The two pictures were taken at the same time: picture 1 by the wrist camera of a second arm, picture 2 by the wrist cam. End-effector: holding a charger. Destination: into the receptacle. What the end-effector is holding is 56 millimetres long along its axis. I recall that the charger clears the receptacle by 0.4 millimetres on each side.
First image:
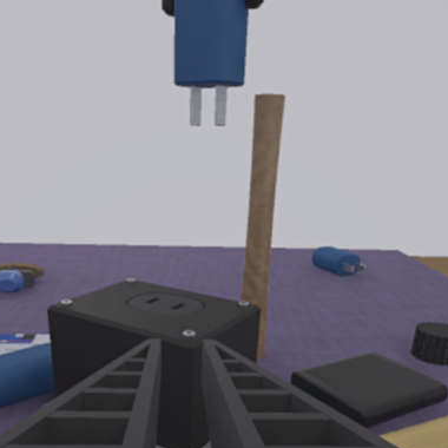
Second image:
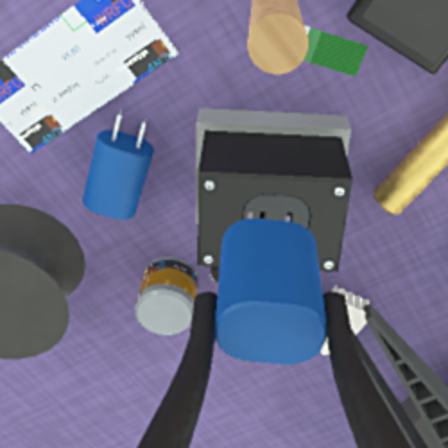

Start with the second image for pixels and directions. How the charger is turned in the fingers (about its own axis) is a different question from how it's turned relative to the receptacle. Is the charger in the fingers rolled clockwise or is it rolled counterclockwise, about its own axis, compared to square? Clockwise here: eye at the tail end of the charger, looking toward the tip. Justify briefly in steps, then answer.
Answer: Across its tip, its midline runs from (247, 219) to (288, 223)
Square in the fingers, that would run from (247, 221) to (288, 221)
So it's rolled about 7° clockwise
Answer: Clockwise
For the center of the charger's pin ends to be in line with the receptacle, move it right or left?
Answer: Right
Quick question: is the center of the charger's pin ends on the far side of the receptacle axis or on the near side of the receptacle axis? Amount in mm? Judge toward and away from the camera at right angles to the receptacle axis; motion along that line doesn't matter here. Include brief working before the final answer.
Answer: The second image: tip at (267, 221), receptacle at (276, 218)
The first image: tip at (207, 125), receptacle at (165, 303)
Let g be the gap along the axis, d the offset away from the second image's camera, and s the offset to the right in the second image
s ≈ -3.2 mm
In the second image it looks 0.7 mm out along the axis: 0.54 g + 0.84 d + 0.01 s = 0.7
In the first image it looks 75.2 mm out along the axis: 0.95 g - 0.27 d - 0.15 s = 75.2
Solving: g = 66.7 mm, d = -42.0 mm
Answer: Near side, 42.0 mm
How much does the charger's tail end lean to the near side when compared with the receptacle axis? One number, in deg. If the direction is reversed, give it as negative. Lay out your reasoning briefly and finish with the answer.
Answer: Tip at (267, 221)
50 mm back along its center line: (270, 319)
If it were straight, that would be at (270, 319)
The difference has a component of 0.0 px to the far side
At about 2.77 px/mm, that's 0.0 / 2.77 = 0.0 mm
Its tail end leans asin(0.0 / 50) = 0° that way
Answer: 0
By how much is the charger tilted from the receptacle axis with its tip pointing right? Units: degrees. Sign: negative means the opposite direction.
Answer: 0
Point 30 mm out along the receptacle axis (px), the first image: (165, 228)
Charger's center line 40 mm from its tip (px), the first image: (211, 14)
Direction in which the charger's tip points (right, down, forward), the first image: [-0.02, 0.92, 0.40]
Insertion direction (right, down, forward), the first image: [-0.02, 0.92, 0.40]
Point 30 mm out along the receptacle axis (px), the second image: (277, 256)
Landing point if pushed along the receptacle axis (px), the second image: (265, 136)
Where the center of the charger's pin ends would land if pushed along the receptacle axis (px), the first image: (202, 278)
